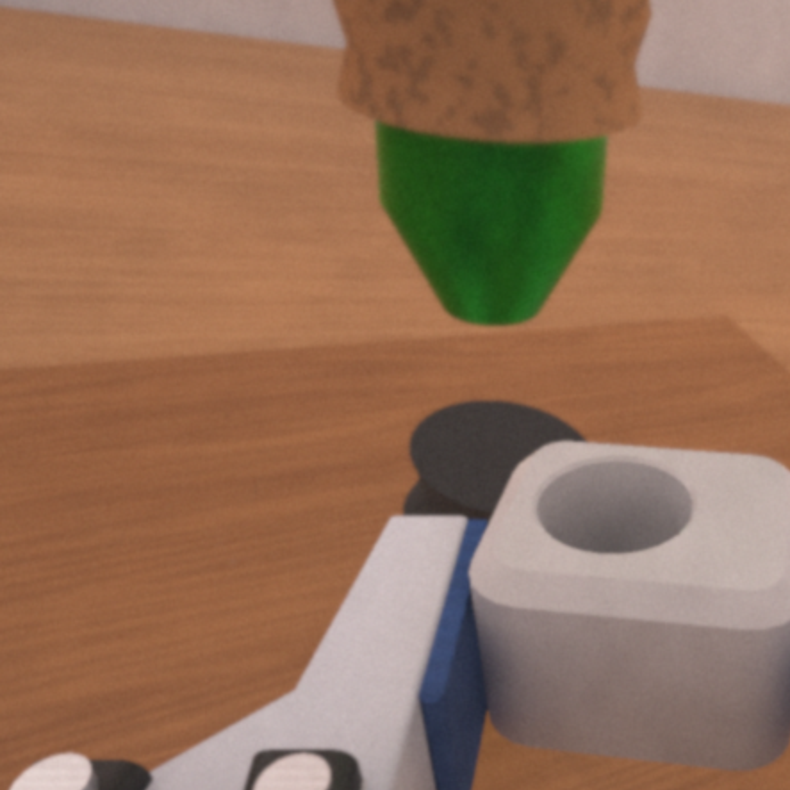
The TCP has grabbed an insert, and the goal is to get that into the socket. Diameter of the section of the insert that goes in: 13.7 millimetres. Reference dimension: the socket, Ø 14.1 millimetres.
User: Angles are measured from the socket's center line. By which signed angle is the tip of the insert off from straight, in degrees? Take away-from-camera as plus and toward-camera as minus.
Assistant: +2°
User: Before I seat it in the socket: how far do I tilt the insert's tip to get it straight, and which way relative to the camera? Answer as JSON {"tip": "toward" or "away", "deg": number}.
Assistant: {"tip": "toward", "deg": 2}
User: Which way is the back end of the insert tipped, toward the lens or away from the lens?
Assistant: Toward the lens
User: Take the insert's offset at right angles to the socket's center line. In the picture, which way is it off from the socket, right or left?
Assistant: left
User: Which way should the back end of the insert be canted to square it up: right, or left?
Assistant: It should be canted left.
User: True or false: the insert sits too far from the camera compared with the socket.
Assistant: False
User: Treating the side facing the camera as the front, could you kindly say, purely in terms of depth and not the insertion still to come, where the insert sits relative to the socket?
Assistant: In front of it
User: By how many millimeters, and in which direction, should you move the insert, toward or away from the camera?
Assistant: 9.1 mm away from the camera
